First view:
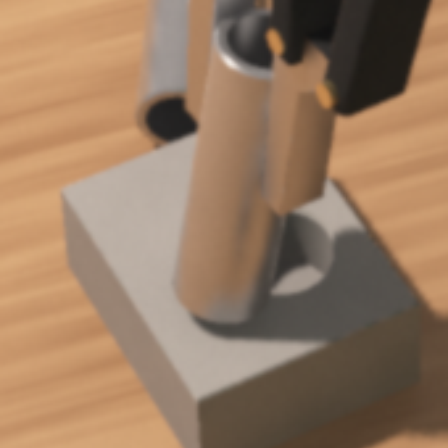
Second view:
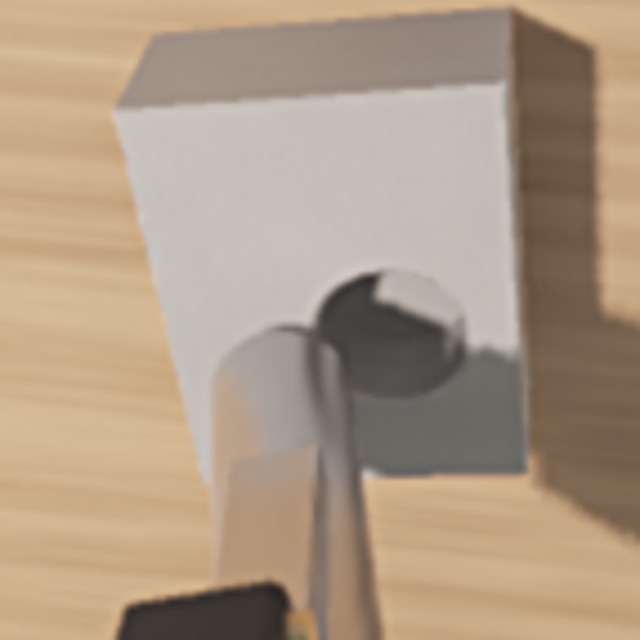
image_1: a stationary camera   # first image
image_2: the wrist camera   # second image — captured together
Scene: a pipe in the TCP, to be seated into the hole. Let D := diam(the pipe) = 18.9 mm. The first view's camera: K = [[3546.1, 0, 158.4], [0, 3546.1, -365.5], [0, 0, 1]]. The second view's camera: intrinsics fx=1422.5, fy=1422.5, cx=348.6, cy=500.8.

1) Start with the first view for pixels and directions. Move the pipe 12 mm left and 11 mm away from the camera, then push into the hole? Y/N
No. That move goes the wrong way. Swing the pipe's rear end 10° left and 5° towards the camera, pivoting on its leading end. Move the pipe 12 mm right and 11 mm away from the camera. Then slide it straight in.
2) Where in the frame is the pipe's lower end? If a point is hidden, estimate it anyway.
[221, 286]
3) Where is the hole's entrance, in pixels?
[280, 249]
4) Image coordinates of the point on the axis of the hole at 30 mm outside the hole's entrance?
[276, 145]
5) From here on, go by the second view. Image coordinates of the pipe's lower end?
[280, 390]
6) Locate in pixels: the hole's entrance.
[390, 340]
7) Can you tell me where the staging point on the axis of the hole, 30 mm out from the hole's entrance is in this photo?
[369, 485]
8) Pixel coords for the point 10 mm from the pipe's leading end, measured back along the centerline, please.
[283, 434]
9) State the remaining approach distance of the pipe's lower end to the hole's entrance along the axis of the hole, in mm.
3 mm
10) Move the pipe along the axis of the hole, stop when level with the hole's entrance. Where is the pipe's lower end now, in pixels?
[284, 375]
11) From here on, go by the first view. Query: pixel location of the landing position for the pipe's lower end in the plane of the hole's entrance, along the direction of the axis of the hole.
[221, 298]
